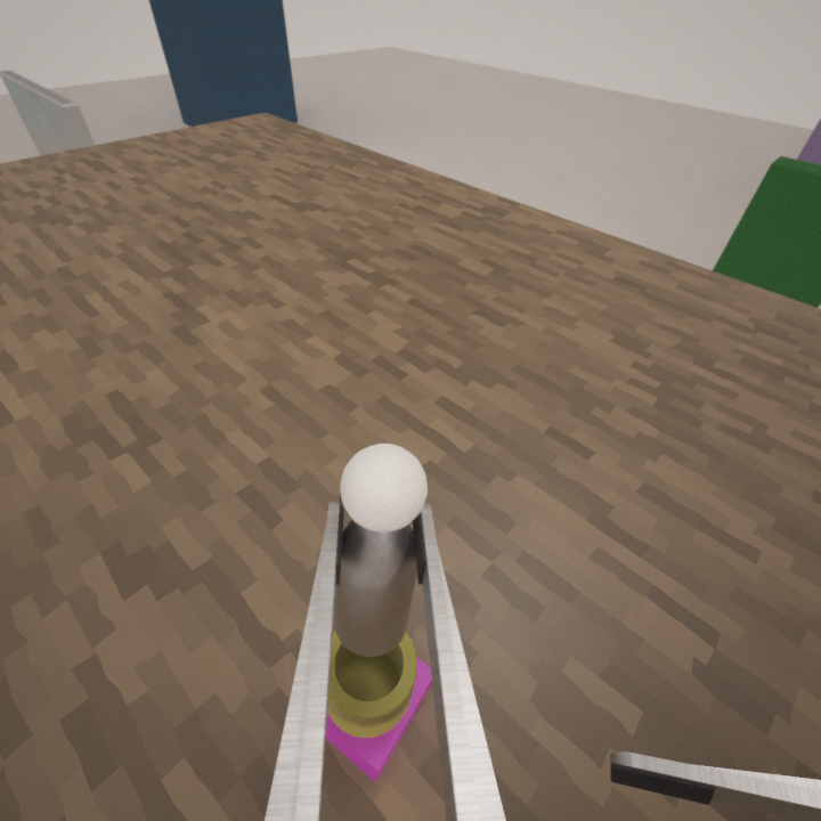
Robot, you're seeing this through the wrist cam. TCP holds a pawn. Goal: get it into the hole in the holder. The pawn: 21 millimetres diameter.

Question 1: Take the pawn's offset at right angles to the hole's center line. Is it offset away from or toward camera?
Away
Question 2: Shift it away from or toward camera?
Toward
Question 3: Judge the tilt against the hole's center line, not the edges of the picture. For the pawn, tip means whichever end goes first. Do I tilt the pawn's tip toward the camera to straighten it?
No.
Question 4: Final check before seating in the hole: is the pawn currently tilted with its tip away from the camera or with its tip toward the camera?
It is tilted with its tip 5.0° toward the camera.
